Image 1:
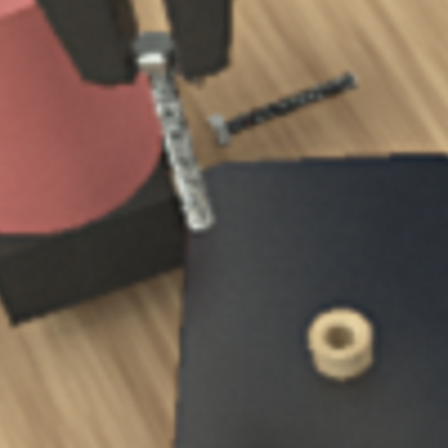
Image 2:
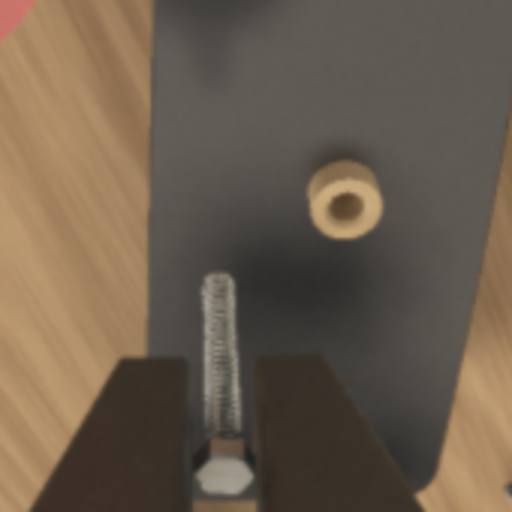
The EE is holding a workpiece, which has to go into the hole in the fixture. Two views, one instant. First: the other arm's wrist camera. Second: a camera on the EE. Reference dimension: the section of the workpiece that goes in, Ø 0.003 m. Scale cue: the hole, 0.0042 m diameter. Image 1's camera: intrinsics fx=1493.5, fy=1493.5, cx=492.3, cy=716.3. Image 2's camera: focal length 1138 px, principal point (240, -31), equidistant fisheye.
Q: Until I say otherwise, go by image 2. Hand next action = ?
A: Move the workpiece 14.6 mm right and 5.7 mm away from the camera. Then push it straight in.
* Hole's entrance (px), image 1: (339, 334)
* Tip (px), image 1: (200, 221)
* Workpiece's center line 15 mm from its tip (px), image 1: (175, 127)
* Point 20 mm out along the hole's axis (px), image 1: (321, 227)
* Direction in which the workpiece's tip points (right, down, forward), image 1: [0.02, 0.44, 0.90]
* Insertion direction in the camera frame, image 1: [0.02, 0.44, 0.90]
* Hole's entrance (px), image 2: (346, 209)
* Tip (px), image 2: (218, 283)
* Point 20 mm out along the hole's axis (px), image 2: (369, 316)
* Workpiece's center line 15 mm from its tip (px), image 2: (221, 383)
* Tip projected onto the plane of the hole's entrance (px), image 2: (215, 184)
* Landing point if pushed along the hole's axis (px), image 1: (228, 322)
